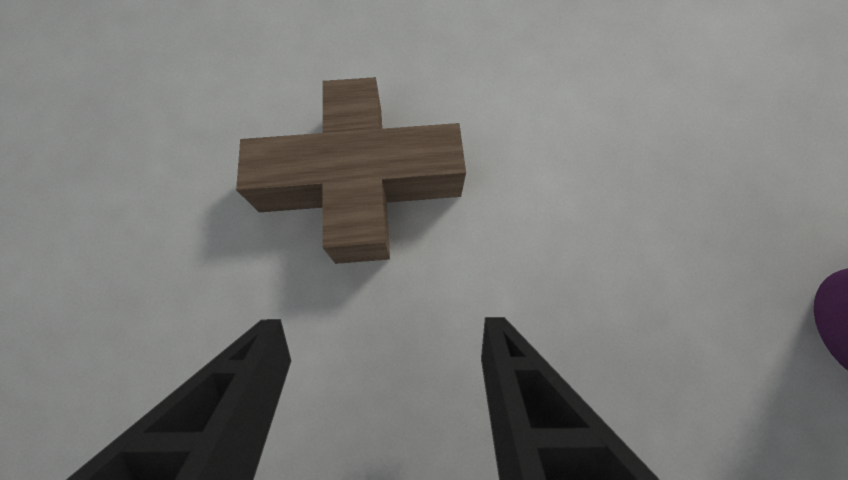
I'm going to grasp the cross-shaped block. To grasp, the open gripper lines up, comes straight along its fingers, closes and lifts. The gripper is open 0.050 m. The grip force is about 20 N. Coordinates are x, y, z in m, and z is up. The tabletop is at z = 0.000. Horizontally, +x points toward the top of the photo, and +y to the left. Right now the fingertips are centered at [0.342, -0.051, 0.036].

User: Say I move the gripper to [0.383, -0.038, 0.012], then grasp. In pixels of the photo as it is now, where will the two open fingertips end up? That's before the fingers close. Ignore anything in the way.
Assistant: [282, 224] and [427, 222]

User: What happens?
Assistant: It's held firmly, and lifts cleanly.

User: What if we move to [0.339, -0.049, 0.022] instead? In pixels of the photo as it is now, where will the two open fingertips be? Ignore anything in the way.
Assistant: [293, 356] and [468, 355]
